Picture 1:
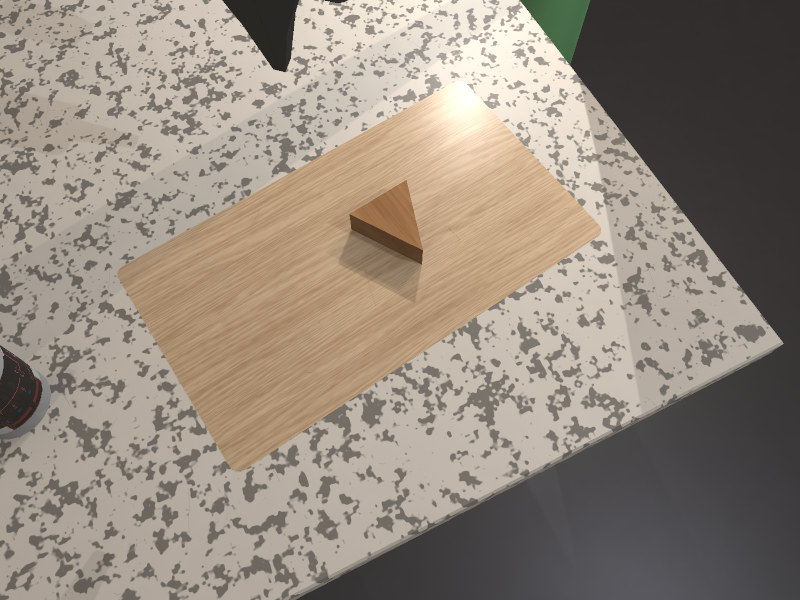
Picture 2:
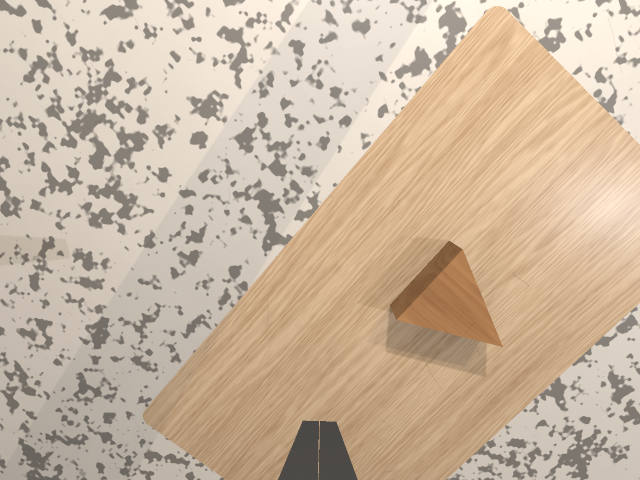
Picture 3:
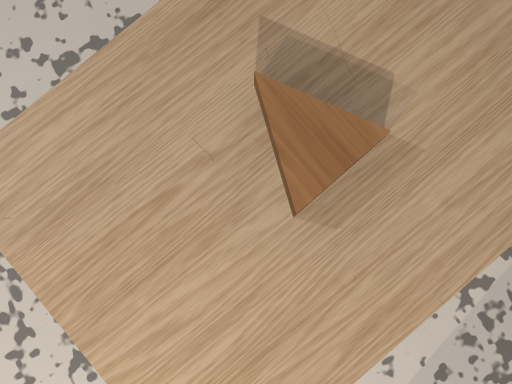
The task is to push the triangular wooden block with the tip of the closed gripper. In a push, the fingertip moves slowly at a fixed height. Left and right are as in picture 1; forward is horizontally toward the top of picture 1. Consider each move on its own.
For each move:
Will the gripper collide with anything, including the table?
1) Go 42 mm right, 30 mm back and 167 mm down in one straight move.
Yes.
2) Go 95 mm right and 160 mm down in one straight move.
Yes.
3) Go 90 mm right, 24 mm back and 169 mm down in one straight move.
Yes.
